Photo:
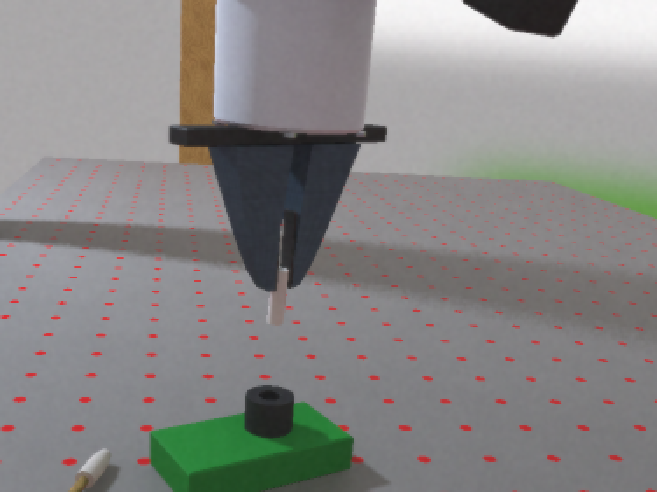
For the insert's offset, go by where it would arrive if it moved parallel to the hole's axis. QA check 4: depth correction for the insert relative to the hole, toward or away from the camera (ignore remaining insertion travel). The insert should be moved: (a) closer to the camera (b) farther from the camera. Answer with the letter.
a
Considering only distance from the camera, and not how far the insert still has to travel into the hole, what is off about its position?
It is too far from the camera
